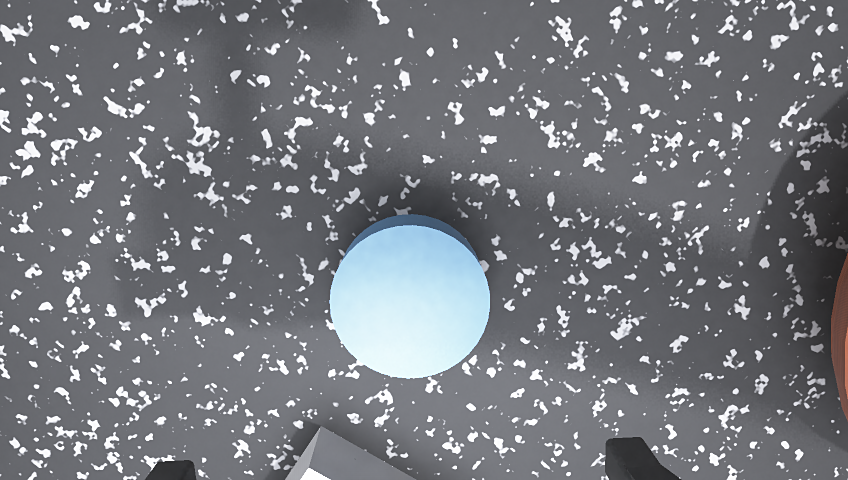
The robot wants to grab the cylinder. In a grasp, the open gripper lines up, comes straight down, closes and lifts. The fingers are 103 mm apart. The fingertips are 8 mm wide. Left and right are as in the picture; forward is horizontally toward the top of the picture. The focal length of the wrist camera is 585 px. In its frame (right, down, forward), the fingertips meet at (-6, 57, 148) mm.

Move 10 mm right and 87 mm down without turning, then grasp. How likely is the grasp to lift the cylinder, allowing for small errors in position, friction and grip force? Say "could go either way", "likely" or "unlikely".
could go either way

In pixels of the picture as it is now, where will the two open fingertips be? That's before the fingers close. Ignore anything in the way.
(302, 341) and (560, 329)

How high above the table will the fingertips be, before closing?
9 mm

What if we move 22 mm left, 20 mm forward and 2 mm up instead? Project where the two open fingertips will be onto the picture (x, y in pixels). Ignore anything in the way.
(95, 407) and (522, 386)

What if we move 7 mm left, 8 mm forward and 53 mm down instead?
(230, 361) and (534, 345)
